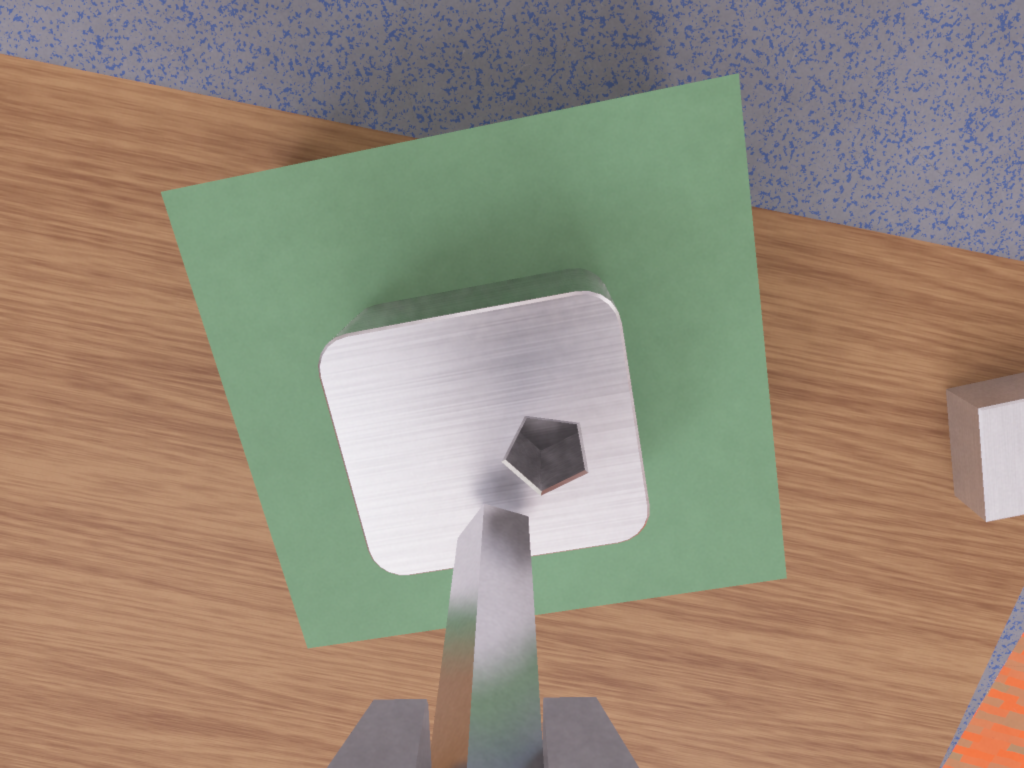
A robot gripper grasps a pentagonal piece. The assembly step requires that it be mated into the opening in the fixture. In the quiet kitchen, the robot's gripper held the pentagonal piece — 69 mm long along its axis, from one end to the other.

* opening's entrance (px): [547, 454]
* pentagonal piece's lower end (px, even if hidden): [496, 535]
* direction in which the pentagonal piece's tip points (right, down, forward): [-0.01, -0.29, 0.96]
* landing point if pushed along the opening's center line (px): [499, 515]
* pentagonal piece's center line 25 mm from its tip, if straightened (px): [488, 621]
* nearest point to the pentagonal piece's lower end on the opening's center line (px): [547, 471]
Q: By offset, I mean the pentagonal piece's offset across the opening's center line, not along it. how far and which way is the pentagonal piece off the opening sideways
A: 8.4 mm left
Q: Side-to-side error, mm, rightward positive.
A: -8.4 mm
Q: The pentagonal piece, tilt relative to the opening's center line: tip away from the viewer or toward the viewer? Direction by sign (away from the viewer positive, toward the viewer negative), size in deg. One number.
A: 1
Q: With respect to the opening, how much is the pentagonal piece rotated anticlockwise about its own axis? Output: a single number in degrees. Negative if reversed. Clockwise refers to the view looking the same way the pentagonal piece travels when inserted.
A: -10
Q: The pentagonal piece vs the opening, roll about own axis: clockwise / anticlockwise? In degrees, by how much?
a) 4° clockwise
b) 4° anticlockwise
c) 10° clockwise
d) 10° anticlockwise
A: c
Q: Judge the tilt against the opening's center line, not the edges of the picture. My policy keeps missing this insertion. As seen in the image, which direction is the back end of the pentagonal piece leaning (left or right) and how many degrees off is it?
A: Right, 2 degrees
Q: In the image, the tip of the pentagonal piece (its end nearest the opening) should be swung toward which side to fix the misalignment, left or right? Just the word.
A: right
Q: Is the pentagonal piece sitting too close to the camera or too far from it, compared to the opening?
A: Too far
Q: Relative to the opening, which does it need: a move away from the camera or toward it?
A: toward
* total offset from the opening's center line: 15.3 mm
